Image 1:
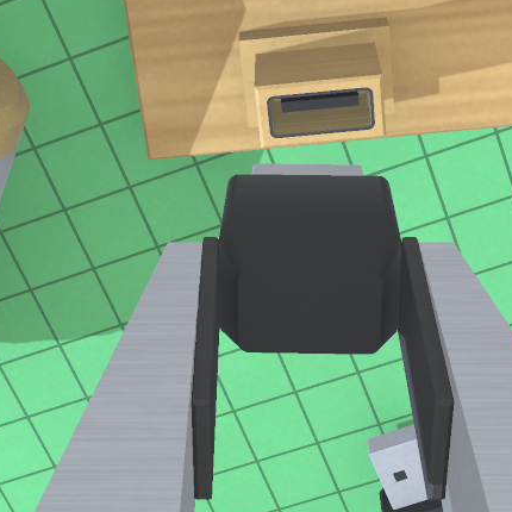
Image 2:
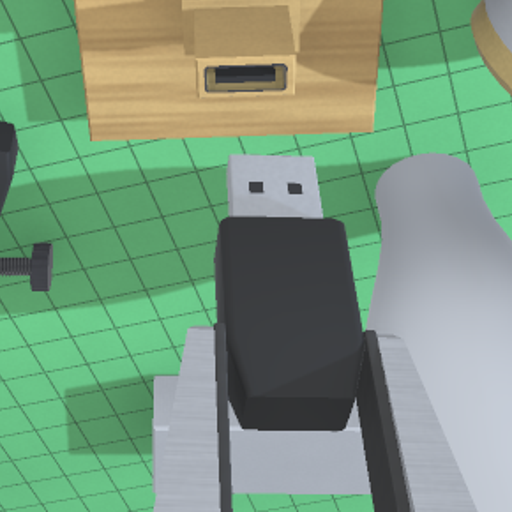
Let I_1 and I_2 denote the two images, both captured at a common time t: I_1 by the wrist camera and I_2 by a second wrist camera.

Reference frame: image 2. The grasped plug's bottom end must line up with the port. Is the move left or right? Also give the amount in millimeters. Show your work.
Tip at (269, 164), port at (245, 78)
Gap along the axis ≈ 18.9 mm
Pushed straight in, it lands at (260, 74)
Its miss has a component of 14.9 px right
Scale that way ≈ 6.34 px/mm
Offset = 14.9 / 6.34 = 2.4 mm
Answer: 2.4 mm left
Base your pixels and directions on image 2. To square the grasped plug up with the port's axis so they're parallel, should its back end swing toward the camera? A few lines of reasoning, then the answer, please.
Tip at (269, 164)
30 mm back along its center line: (292, 374)
If it were straight, that would be at (290, 360)
The difference has a component of 15.2 px away from the camera
At about 5.27 px/mm, that's 15.2 / 5.27 = 2.9 mm
Its back end leans asin(2.9 / 30) = 6° that way, so its tip points toward the camera
Answer: yes
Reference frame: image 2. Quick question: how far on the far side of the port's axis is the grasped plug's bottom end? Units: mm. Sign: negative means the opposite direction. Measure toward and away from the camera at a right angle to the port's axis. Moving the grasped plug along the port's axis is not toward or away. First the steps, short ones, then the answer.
Image 2: tip at (269, 164), port at (245, 78)
Image 1: tip at (307, 182), port at (321, 113)
Let g be the gap along the axis, d the offset away from image 2's camera, and s the offset to the right in image 2
s ≈ 2.3 mm
In image 2 it looks 12.1 mm out along the axis: 0.67 g + 0.74 d - 0.01 s = 12.1
In image 1 it looks 7.5 mm out along the axis: 0.36 g - 0.93 d + 0.06 s = 7.5
Solving: g = 18.8 mm, d = -0.6 mm
Answer: -0.6
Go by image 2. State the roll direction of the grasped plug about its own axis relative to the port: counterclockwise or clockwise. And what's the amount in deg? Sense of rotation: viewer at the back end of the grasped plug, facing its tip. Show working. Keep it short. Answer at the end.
Across its tip, its midline runs from (227, 163) to (311, 165)
Matched to the port, that would run from (227, 166) to (312, 162)
So it's rolled about 6° clockwise
Answer: 6° clockwise
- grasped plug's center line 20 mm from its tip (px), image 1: (308, 250)
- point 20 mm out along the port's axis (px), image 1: (327, 178)
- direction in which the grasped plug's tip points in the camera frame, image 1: [0.03, -0.36, 0.93]
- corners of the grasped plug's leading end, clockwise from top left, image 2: (229, 152), (314, 155), (309, 175), (226, 173)
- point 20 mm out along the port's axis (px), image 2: (254, 175)
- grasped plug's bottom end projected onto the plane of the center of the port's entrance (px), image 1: (303, 120)
